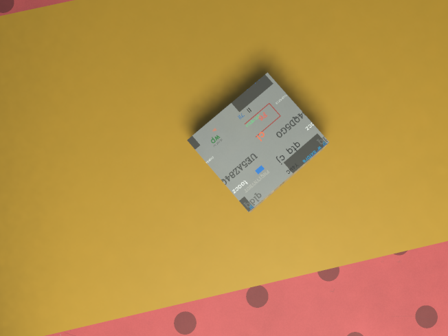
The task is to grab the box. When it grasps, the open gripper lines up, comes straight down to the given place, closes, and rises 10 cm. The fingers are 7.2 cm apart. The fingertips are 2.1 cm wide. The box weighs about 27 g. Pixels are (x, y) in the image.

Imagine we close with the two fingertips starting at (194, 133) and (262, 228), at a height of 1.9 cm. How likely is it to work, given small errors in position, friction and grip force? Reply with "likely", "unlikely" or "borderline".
borderline
